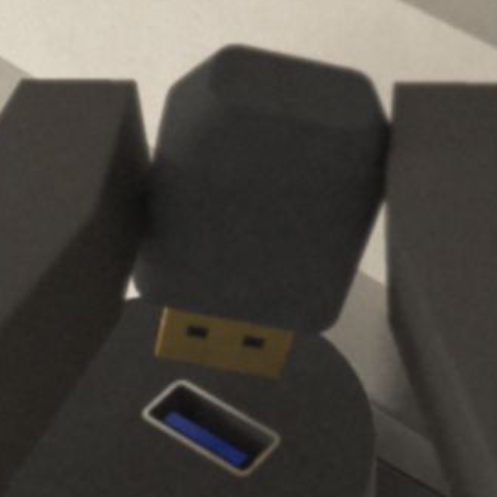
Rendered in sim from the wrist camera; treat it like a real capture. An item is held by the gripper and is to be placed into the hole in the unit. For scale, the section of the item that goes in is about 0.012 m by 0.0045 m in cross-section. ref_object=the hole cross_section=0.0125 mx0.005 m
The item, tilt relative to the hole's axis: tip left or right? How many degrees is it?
left, 11°

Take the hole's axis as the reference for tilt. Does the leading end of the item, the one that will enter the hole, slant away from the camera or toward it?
away

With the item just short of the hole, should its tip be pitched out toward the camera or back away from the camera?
Out toward the camera

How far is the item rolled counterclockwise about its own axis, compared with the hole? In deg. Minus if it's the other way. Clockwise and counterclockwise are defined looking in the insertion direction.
33

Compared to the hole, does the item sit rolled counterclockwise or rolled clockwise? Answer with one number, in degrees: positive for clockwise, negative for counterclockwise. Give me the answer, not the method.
-33

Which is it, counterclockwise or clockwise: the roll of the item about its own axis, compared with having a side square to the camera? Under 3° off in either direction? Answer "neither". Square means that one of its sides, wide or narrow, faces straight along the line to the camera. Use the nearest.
counterclockwise

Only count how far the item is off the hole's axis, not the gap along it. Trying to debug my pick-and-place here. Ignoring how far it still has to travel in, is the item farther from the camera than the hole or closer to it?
Farther

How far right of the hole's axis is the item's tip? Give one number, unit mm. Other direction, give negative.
1.7

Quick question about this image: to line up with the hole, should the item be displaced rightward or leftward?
It should be displaced leftward.

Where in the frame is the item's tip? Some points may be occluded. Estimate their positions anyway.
(220, 348)

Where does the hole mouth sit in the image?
(210, 426)

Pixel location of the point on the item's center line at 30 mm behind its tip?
(274, 154)

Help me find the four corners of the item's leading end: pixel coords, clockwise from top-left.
(162, 318), (283, 340), (278, 379), (154, 357)

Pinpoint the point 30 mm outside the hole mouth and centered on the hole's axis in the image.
(185, 189)

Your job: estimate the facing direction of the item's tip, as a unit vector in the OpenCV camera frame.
[-0.26, 0.64, 0.72]

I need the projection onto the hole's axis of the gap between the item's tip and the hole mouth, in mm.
6.0 mm

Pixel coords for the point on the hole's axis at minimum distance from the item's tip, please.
(206, 384)

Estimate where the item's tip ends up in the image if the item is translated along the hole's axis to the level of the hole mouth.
(224, 390)
